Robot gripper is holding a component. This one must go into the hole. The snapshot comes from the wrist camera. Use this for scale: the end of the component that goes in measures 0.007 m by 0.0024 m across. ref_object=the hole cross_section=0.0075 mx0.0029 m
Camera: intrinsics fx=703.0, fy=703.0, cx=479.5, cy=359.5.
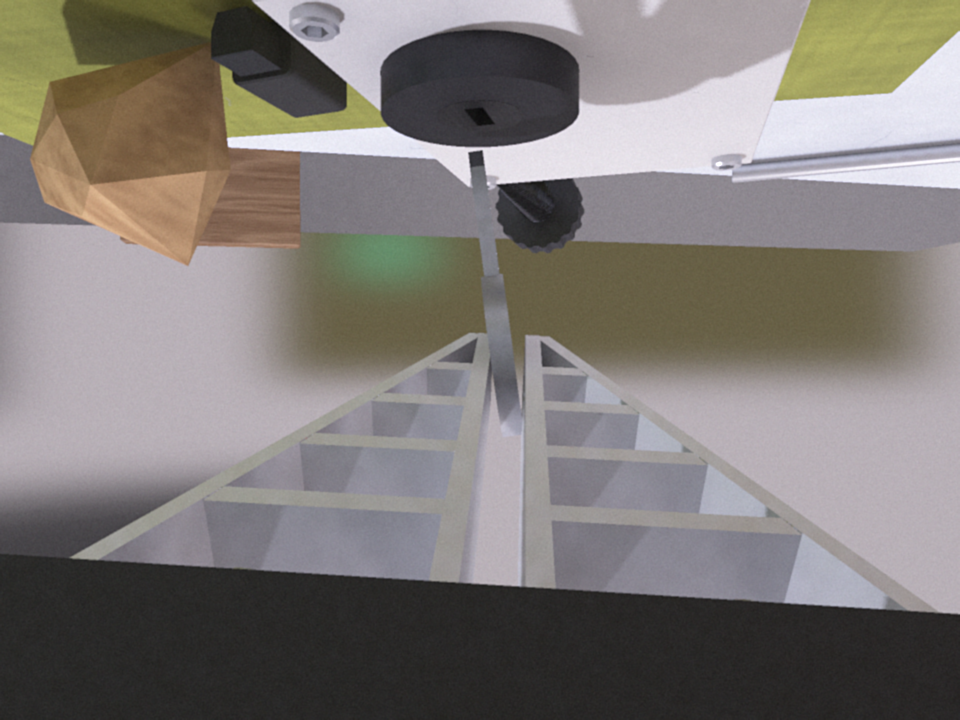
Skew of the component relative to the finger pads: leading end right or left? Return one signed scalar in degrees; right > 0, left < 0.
-10
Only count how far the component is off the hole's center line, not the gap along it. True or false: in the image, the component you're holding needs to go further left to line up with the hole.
False
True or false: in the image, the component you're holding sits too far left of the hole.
True
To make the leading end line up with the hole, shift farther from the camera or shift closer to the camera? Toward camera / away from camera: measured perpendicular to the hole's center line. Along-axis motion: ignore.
Closer
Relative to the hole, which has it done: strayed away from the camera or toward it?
away
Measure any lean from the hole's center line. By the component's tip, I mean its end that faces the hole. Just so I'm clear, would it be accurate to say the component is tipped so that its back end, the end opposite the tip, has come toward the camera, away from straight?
No
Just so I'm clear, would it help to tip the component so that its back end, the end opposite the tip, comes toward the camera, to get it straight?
Yes
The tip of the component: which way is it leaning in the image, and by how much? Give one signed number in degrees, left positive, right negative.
7°
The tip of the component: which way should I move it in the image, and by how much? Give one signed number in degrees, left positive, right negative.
-7°
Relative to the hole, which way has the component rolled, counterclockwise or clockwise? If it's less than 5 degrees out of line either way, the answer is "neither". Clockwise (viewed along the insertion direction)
Clockwise
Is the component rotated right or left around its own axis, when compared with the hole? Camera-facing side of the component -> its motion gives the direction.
Right
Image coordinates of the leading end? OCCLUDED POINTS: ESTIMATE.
(475, 152)
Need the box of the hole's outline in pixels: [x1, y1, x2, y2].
[463, 106, 495, 125]
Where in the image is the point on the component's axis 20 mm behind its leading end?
(492, 274)
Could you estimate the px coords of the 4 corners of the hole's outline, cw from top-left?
(463, 108), (482, 106), (495, 123), (477, 125)
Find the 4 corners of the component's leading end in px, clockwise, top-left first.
(467, 152), (482, 149), (483, 152), (468, 154)
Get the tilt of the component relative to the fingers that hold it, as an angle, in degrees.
70
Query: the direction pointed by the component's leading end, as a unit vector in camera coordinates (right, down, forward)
[-0.14, -0.99, -0.06]
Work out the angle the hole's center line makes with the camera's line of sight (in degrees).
70
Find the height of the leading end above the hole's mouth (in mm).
2.6
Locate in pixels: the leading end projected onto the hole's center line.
(480, 133)
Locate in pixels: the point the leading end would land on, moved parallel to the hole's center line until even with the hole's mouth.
(475, 136)
